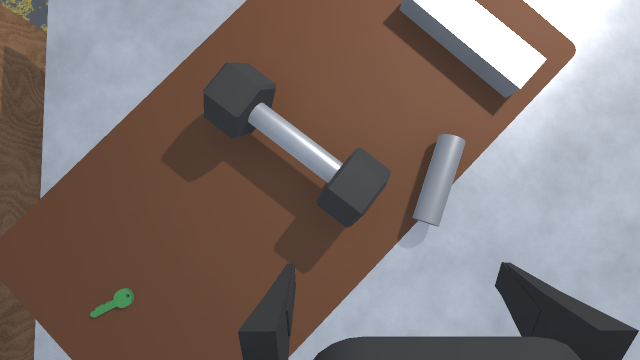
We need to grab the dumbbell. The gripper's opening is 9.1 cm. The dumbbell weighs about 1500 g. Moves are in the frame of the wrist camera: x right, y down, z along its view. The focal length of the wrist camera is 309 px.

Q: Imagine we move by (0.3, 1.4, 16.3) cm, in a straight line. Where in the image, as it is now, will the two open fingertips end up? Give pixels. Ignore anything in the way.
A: (311, 238) and (404, 237)

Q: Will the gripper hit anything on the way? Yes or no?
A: No
